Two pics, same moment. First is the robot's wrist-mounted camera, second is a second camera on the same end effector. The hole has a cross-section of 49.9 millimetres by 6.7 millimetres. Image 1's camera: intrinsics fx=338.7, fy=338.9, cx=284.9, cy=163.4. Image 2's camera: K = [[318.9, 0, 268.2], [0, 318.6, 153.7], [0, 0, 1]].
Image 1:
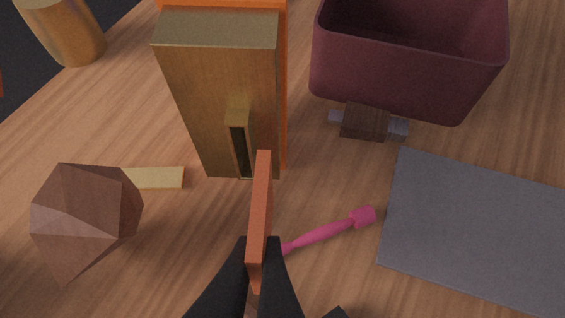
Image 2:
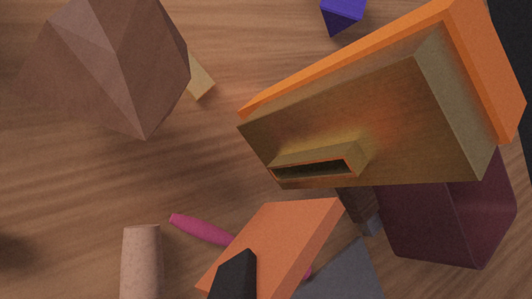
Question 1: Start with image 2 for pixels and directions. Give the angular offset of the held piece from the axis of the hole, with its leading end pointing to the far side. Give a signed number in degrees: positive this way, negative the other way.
4
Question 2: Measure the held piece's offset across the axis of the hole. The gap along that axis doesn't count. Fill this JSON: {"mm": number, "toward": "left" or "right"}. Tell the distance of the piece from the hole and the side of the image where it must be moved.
{"mm": 8.0, "toward": "left"}
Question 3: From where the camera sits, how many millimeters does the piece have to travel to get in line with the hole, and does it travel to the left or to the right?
8.0 mm, to the left
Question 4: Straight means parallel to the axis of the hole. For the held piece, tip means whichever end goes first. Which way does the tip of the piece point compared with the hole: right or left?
Left
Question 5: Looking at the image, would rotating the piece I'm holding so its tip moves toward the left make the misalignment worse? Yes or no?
Yes
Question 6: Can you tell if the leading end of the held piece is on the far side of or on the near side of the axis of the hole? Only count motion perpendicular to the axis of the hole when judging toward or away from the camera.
far side
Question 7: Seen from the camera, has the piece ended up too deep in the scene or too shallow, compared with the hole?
Too deep
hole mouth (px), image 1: [242, 156]
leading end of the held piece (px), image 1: [266, 177]
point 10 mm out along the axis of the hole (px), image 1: [240, 173]
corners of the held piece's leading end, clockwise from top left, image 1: [257, 149], [271, 149], [273, 200], [262, 200]
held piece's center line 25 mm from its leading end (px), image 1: [262, 222]
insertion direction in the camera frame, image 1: [0.04, -0.87, 0.49]
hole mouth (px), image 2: [304, 171]
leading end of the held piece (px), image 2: [300, 205]
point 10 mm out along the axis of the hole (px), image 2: [291, 186]
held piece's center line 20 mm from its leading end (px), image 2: [275, 237]
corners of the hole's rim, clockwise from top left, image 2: [269, 170], [342, 159], [351, 173], [277, 180]
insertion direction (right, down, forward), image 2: [0.61, -0.61, 0.50]
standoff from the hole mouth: 8.3 mm
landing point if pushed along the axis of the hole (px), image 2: [310, 193]
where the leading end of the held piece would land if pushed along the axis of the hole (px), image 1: [267, 163]
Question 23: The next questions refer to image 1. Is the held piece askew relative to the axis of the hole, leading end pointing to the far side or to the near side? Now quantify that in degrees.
4° to the far side
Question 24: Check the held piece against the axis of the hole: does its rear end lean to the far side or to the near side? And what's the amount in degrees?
4° to the near side
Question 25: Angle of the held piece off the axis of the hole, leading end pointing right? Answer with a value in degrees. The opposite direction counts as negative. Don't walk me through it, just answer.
1
